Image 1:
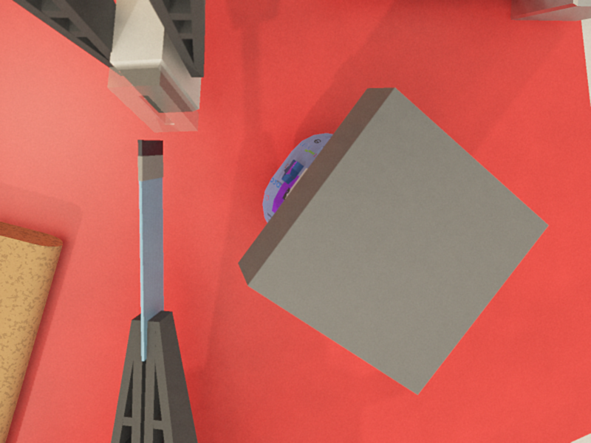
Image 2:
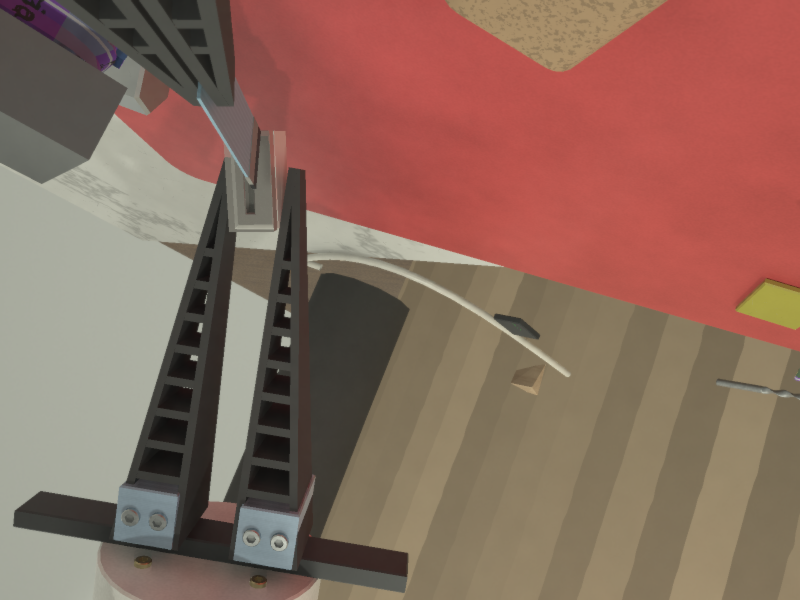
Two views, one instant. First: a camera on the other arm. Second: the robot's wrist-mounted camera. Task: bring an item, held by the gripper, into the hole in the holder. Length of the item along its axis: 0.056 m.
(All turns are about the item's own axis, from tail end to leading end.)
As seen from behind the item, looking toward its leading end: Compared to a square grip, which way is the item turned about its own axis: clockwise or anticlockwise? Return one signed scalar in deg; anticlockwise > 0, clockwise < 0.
-3
